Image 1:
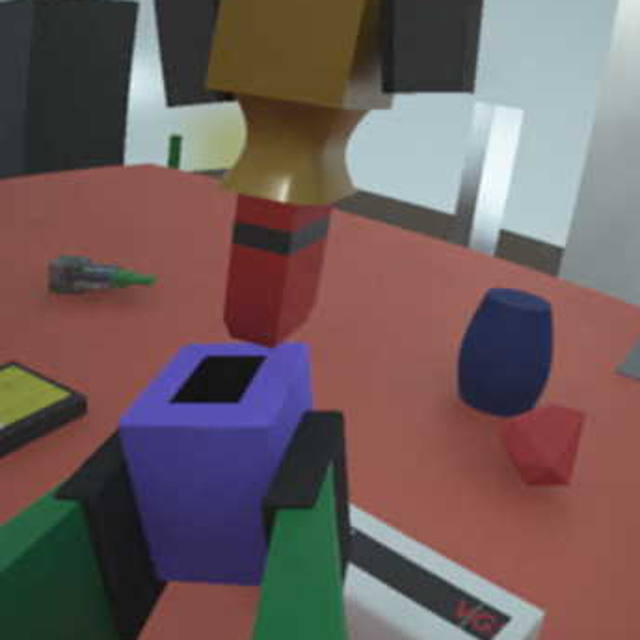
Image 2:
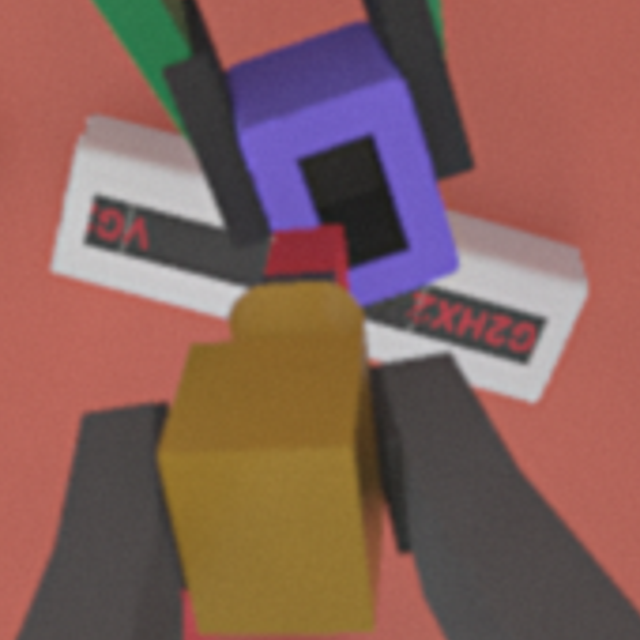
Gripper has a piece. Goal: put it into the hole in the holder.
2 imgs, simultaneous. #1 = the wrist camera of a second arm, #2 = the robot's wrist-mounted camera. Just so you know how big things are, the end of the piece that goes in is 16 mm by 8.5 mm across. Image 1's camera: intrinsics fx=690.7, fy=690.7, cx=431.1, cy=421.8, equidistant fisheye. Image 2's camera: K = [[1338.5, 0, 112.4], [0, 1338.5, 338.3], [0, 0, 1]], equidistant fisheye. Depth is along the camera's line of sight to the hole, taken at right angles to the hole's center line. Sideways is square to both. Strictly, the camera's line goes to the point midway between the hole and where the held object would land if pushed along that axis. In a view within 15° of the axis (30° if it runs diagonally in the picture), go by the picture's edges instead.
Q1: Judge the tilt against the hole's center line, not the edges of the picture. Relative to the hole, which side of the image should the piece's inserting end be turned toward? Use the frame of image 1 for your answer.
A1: Right
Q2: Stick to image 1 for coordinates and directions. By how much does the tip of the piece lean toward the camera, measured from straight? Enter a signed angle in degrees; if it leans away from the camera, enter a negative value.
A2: -4.0°
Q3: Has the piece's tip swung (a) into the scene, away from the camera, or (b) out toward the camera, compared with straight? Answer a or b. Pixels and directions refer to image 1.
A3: a
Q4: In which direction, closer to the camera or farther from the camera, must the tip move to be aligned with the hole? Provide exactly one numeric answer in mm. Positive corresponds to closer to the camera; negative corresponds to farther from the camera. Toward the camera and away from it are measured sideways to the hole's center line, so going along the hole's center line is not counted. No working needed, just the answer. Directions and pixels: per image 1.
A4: +1.9
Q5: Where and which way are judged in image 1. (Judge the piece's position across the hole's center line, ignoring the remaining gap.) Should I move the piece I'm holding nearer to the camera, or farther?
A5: I should move it nearer.
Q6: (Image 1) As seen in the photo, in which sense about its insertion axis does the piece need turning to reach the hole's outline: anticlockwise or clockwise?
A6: anticlockwise
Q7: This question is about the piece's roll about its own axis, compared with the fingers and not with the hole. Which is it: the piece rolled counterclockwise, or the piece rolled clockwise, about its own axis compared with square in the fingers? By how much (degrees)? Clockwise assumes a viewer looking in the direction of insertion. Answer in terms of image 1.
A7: counterclockwise, 0.2°
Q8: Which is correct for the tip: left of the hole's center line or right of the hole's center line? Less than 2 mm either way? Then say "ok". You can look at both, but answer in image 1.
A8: right
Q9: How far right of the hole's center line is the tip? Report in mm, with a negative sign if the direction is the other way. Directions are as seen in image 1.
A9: +8.3
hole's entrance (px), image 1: (220, 377)
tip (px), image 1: (269, 329)
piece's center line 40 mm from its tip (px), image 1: (312, 62)
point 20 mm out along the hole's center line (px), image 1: (205, 248)
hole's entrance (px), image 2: (354, 205)
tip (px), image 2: (318, 270)
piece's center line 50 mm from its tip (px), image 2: (275, 521)
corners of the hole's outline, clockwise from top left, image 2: (294, 158), (373, 131), (411, 250), (336, 275)
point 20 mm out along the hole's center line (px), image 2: (379, 273)
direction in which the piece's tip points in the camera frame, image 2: [0.21, -0.54, 0.81]
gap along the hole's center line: 6.0 mm
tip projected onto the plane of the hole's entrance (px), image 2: (312, 250)
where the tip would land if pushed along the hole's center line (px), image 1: (272, 366)
